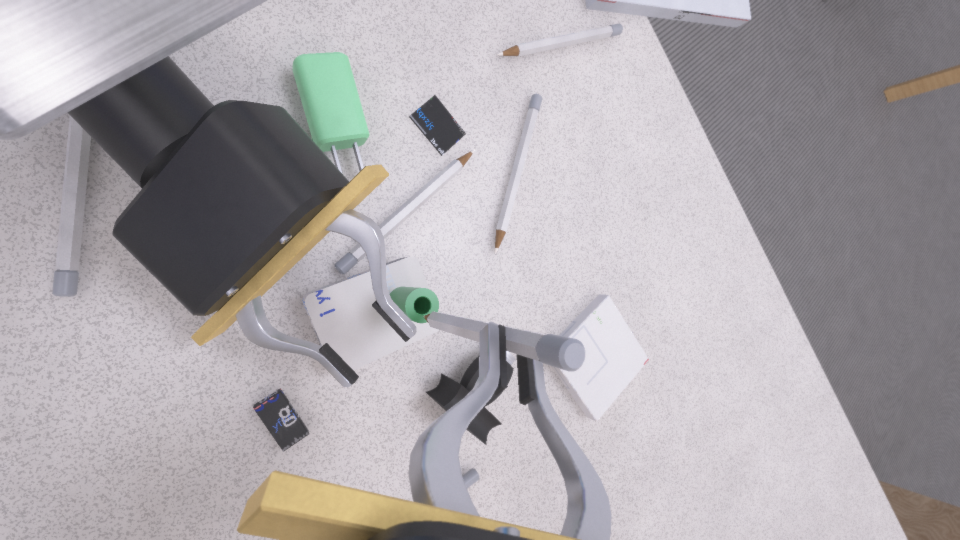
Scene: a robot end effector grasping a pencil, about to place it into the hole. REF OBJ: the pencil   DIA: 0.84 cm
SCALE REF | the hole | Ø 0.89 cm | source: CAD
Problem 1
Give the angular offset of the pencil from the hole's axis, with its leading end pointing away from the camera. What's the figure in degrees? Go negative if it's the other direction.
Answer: 0

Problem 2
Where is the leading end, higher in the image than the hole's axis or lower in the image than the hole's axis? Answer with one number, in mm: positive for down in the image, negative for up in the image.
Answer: 5.3

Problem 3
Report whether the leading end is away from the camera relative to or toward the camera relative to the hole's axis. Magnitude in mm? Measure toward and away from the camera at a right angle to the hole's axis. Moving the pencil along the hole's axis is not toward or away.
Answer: away, 2.2 mm

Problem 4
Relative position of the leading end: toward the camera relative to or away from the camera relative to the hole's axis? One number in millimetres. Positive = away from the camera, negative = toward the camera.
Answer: 2.2
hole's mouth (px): [422, 305]
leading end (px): [424, 316]
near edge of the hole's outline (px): [414, 303]
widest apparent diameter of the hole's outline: 18 px
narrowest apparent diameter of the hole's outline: 17 px
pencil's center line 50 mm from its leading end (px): [463, 326]
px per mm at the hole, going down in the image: 2.0
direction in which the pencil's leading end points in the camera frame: [-0.43, 0.02, 0.90]
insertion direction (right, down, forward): [-0.43, 0.02, 0.90]
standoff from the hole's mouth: 0.2 mm
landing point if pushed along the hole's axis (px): [424, 316]
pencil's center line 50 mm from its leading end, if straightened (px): [463, 326]
